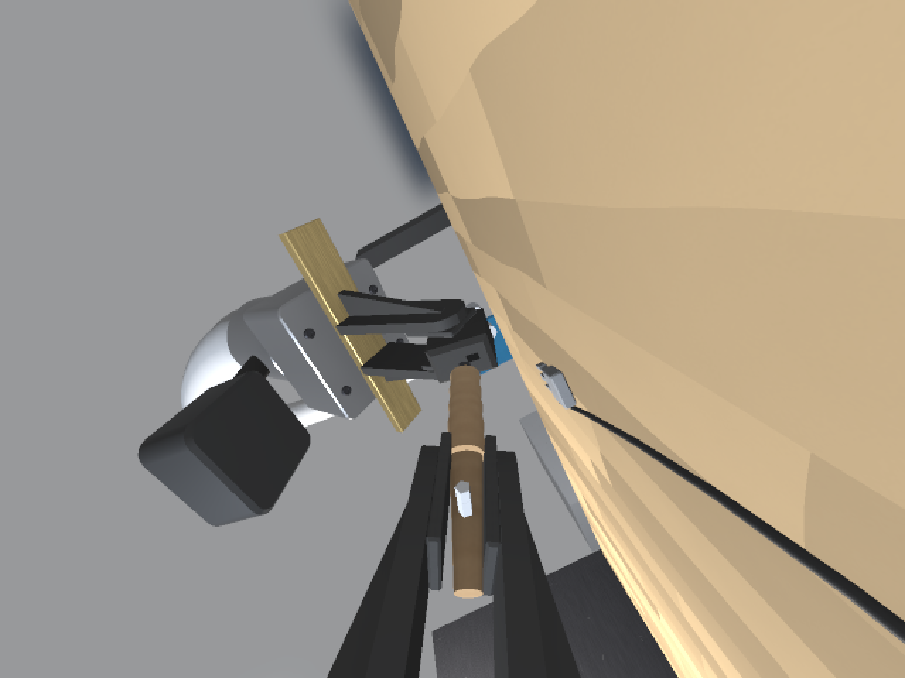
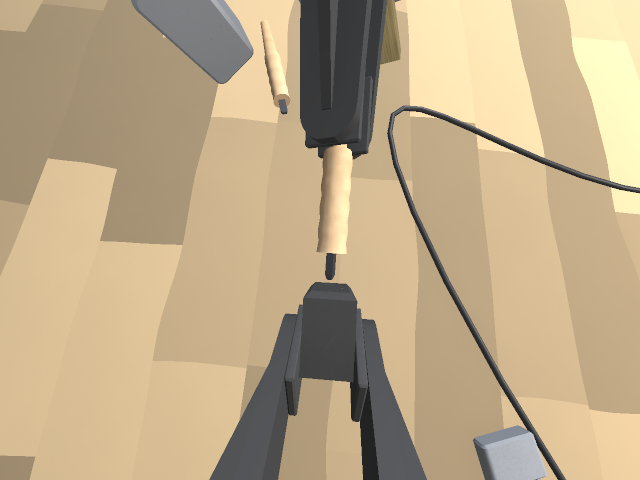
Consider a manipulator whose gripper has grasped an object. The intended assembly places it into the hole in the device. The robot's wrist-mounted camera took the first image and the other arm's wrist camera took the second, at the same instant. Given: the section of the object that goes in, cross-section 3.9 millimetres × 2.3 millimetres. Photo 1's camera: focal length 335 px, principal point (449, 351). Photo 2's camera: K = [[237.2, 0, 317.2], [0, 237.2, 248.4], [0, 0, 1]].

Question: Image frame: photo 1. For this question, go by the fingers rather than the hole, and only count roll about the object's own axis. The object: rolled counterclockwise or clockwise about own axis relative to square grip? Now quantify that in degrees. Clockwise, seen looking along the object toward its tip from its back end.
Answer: Hard to tell from this view: probably between 11° clockwise and 19° counterclockwise. I'd look again from closer, or from another side.
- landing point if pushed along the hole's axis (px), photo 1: (464, 360)
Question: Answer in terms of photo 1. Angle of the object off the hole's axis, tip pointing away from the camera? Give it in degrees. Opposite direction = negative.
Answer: -1
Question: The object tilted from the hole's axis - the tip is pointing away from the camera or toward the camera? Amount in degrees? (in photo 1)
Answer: toward, 1°
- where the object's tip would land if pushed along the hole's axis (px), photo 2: (329, 286)
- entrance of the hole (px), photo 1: (472, 357)
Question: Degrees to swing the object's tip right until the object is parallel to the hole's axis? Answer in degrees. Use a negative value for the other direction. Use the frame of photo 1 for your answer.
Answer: 0
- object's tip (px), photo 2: (329, 279)
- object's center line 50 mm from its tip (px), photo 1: (466, 491)
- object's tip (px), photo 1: (464, 363)
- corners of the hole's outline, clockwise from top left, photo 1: (465, 355), (477, 352), (480, 358), (468, 362)
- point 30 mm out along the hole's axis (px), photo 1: (475, 415)
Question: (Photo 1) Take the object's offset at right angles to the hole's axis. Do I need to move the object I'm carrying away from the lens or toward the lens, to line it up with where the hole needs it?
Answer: I need to move it toward the lens.
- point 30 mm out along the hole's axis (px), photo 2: (333, 195)
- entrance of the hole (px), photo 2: (329, 284)
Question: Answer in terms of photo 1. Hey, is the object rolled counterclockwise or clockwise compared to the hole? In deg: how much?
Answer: Can't tell exactly from this view: somewhere between 35° clockwise and 5° clockwise. I'd look again from closer, or from another side.
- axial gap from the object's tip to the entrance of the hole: 2 mm
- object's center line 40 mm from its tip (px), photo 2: (338, 155)
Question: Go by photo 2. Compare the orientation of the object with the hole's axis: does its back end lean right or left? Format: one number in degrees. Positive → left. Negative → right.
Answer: -1
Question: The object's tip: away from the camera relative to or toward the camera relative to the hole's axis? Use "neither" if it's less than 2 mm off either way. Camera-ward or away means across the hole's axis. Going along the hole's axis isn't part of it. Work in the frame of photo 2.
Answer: toward
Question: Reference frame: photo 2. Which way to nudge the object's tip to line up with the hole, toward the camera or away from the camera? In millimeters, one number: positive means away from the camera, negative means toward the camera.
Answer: 3
